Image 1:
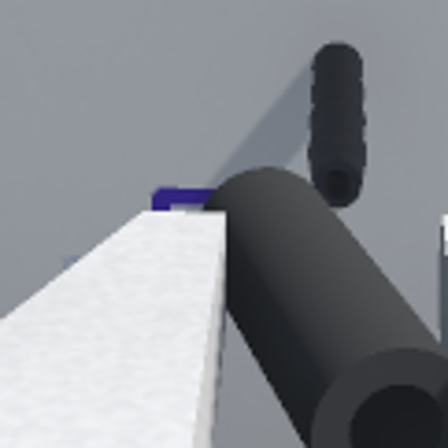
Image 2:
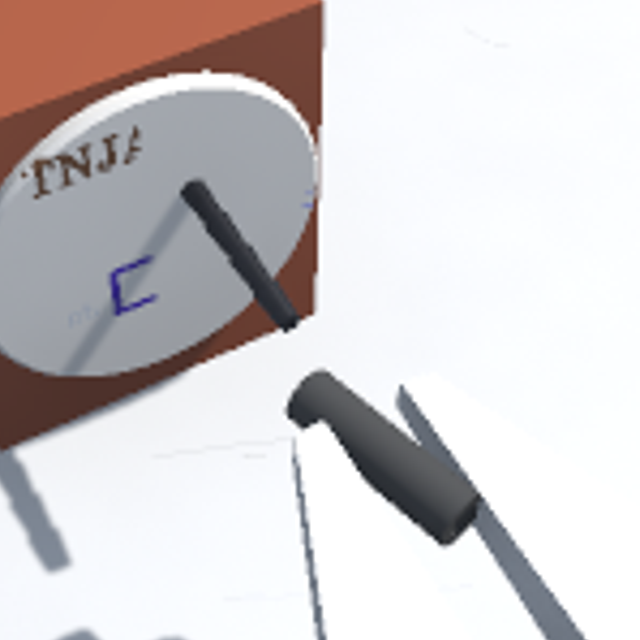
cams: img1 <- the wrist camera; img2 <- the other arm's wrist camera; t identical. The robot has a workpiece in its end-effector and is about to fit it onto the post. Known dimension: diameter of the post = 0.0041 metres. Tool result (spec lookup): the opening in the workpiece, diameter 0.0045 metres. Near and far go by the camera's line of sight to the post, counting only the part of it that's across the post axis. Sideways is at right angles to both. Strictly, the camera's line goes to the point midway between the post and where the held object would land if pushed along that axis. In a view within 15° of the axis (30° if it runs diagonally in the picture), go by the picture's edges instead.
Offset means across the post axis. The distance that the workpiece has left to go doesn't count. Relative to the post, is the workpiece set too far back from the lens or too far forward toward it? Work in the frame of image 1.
Too far forward toward the lens, 0.9 mm.
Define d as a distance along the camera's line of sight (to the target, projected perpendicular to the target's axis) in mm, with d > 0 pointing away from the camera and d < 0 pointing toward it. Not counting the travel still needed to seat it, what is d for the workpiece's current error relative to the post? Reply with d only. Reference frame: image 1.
-0.9
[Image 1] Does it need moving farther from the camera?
Yes.
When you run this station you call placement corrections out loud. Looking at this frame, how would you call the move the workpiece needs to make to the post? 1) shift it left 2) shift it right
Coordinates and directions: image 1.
2
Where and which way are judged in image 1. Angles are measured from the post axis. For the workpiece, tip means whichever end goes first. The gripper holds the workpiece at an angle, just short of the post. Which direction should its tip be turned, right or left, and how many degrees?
Right, 15 degrees
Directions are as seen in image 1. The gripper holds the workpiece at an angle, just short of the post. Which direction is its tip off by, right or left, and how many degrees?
Left, 15 degrees
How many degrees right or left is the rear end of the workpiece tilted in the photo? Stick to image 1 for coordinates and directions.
15° right.
